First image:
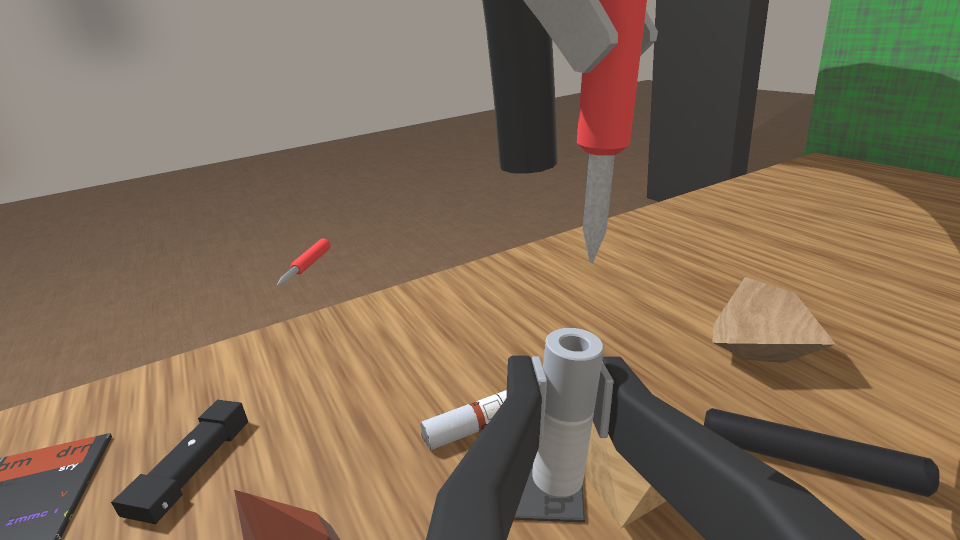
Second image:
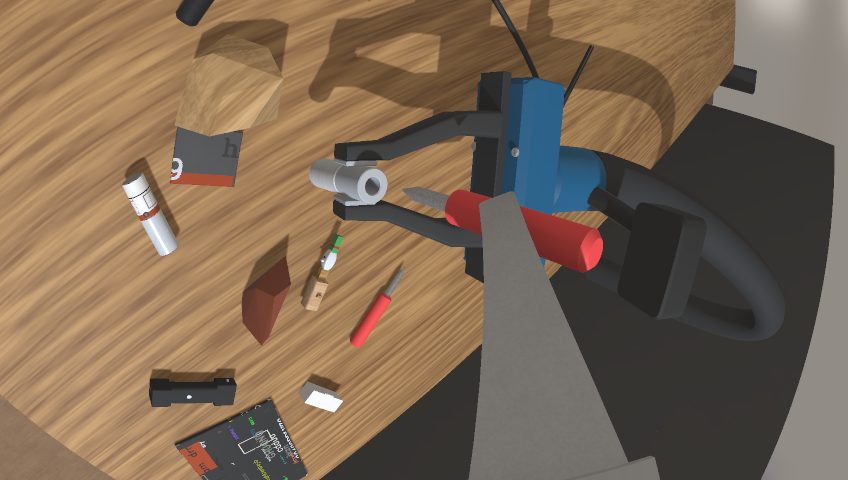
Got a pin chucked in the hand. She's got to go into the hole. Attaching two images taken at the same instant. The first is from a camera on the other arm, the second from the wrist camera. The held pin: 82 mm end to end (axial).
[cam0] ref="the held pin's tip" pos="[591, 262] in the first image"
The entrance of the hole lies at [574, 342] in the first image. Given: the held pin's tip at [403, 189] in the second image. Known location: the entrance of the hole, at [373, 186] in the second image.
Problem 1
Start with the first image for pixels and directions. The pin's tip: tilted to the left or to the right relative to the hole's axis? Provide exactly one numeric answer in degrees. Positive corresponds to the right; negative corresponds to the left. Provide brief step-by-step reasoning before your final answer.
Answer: Tip at [591, 262]
50 mm back along its center line: [611, 53]
If it were straight, that would be at [619, 53]
The difference has a component of 7.5 px to the left
At about 4.71 px/mm, that's 7.5 / 4.71 = 1.6 mm
Its back end leans asin(1.6 / 50) = 2° that way, so its tip points to the right
Final answer: 2

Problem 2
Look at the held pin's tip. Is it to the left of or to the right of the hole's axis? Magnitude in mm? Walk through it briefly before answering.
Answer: Tip at [591, 262], hole at [574, 342]
Gap along the axis ≈ 23.4 mm
Pushed straight in, it lands at [581, 339]
Its miss has a component of 5.8 px to the right
Scale that way ≈ 3.71 px/mm
Offset = 5.8 / 3.71 = 1.6 mm
Final answer: right, 1.6 mm

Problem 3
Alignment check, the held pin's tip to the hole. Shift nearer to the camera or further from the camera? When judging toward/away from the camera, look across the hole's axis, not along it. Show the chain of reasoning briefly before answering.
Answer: The first image: tip at [591, 262], hole at [574, 342]
The second image: tip at [403, 189], hole at [373, 186]
Let g be the gap along the axis, d the offset away from the first image's camera, and s the offset to the right in the first image
s ≈ 1.6 mm
In the first image it looks 20.9 mm out along the axis: 0.84 g + 0.54 d = 20.9
In the second image it looks 11.5 mm out along the axis: 0.57 g - 0.82 d - 0.01 s = 11.5
Solving: g = 23.4 mm, d = 2.2 mm
Final answer: nearer
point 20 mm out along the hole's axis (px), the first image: [583, 276]
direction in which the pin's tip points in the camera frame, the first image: [0.00, 0.90, 0.43]
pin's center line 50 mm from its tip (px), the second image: [502, 221]
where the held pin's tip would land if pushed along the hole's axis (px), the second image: [370, 181]
